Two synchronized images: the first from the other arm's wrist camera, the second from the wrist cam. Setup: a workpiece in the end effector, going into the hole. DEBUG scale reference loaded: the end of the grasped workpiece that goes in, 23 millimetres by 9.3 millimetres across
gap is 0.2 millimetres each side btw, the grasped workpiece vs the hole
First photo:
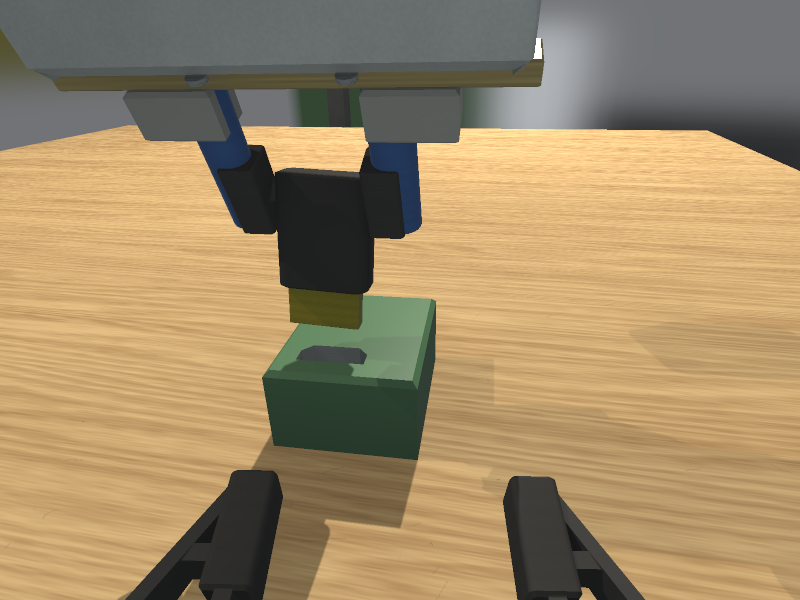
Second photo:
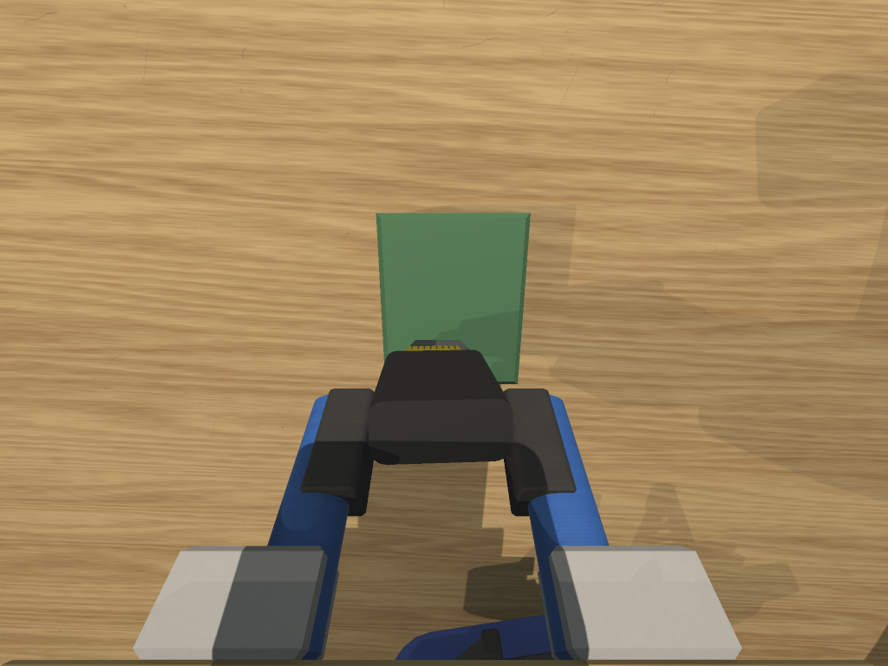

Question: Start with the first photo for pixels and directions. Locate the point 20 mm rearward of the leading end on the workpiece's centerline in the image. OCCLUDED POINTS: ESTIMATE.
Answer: (327, 263)
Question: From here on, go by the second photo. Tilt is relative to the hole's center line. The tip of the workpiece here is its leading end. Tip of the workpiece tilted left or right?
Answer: Left
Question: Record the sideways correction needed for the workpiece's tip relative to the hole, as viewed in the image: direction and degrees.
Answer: Right, 2.8°
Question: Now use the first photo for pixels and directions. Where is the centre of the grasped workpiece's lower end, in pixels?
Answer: (328, 320)
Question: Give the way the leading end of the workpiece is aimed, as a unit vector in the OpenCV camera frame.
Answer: [-0.04, 0.92, 0.40]
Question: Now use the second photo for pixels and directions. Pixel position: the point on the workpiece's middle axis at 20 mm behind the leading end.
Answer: (435, 380)
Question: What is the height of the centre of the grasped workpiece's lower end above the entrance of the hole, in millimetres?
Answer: 12 mm
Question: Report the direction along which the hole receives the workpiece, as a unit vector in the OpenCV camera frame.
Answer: [0.00, -0.31, 0.95]
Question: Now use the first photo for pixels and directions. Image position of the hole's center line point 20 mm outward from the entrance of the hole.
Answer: (328, 301)
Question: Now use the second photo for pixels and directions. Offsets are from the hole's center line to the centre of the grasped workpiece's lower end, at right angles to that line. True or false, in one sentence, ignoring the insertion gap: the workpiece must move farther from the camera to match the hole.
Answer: True, it must move farther from the camera.
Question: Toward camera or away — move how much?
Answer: 2 mm away from the camera.
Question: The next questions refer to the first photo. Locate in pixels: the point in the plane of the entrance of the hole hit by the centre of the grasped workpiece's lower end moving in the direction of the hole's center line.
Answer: (331, 350)
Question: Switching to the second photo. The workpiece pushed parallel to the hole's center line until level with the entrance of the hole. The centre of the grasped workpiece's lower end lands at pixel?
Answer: (434, 347)
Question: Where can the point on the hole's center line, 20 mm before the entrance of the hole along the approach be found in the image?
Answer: (437, 374)
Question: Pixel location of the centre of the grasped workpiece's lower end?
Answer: (433, 359)
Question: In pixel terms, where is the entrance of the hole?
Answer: (437, 352)
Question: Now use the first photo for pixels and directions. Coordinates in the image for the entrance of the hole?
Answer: (333, 354)
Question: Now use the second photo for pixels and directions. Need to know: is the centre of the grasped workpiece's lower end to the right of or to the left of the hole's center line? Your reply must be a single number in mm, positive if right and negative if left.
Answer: -1
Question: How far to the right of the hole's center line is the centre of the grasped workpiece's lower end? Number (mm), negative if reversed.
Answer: -1
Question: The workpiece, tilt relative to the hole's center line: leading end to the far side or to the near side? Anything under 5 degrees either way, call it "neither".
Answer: neither
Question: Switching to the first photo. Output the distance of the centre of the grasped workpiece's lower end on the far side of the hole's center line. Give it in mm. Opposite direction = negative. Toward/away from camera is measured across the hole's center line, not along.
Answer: 2
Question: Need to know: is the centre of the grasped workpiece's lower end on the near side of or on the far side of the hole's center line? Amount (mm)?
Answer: far side, 2 mm
